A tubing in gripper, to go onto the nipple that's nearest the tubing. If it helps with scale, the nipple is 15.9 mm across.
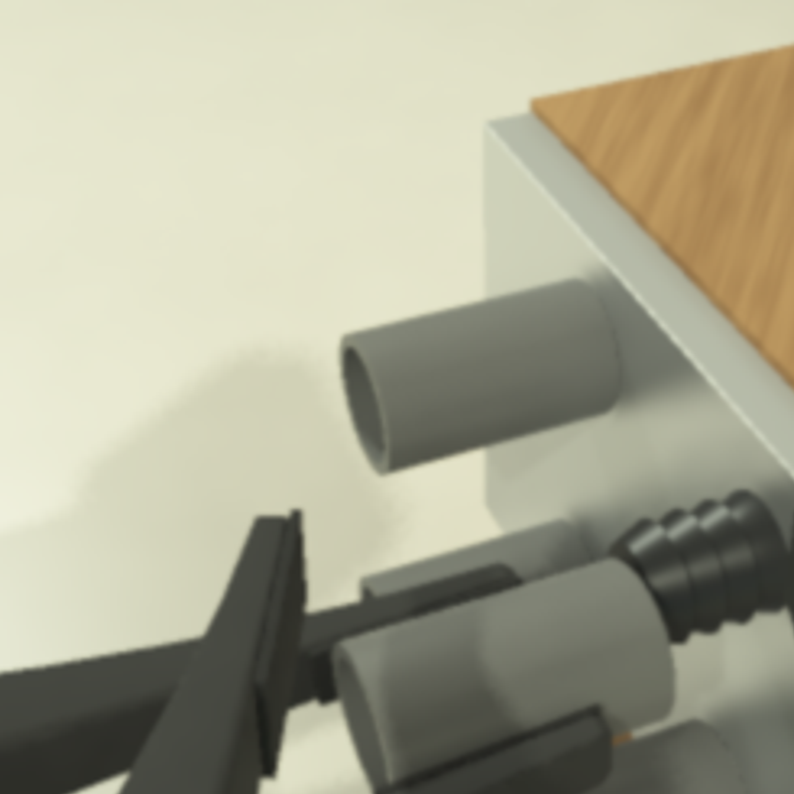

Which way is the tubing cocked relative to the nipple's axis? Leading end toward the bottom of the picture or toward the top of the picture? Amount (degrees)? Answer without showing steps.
0°

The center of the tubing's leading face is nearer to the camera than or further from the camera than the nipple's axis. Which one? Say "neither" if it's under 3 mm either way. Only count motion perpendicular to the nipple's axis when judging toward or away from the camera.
neither

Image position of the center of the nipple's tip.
[630, 591]

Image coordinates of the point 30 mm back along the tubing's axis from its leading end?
[396, 717]

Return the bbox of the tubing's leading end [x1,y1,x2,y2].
[598, 558, 677, 720]

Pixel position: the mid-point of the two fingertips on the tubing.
[559, 665]

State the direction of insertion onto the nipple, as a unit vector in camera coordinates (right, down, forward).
[0.92, -0.28, 0.28]

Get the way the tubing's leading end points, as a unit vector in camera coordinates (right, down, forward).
[0.92, -0.28, 0.28]

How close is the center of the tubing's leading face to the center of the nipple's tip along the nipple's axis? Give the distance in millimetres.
2 mm

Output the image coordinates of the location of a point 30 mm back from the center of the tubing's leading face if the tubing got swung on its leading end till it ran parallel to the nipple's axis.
[396, 717]

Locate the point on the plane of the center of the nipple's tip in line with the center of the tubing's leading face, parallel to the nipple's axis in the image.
[649, 635]
